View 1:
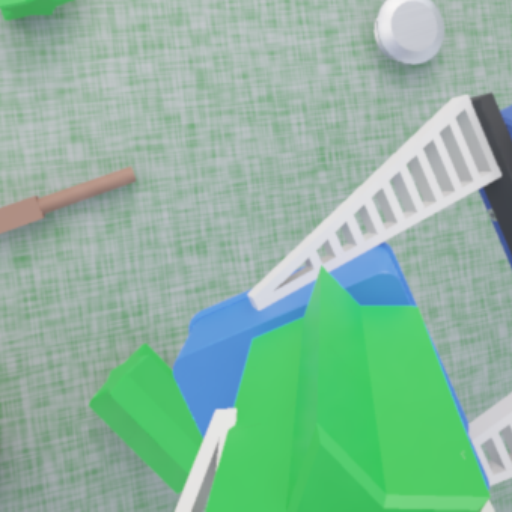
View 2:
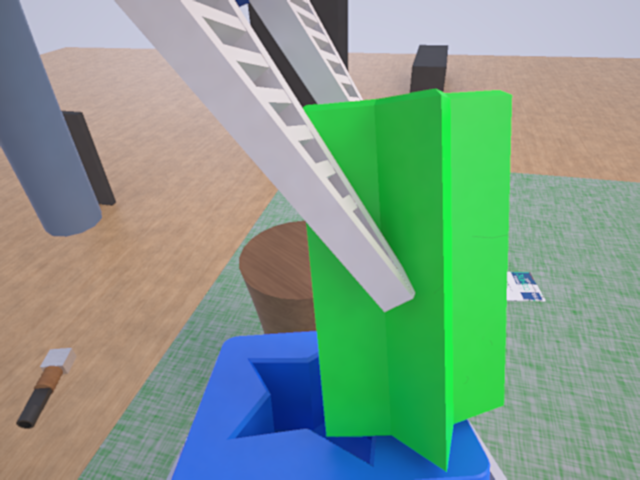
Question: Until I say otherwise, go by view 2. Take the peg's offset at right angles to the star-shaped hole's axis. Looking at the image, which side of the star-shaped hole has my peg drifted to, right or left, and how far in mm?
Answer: Right, 21.6 mm

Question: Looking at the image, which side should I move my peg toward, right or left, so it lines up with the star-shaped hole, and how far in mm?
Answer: Left, 21.6 mm

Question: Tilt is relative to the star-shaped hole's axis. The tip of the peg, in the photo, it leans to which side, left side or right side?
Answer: right

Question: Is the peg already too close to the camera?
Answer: Yes

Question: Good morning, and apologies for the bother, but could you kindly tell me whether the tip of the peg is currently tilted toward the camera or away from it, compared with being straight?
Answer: Toward

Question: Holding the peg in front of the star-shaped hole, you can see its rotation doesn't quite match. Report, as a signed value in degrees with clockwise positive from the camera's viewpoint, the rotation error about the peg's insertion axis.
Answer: +11 degrees
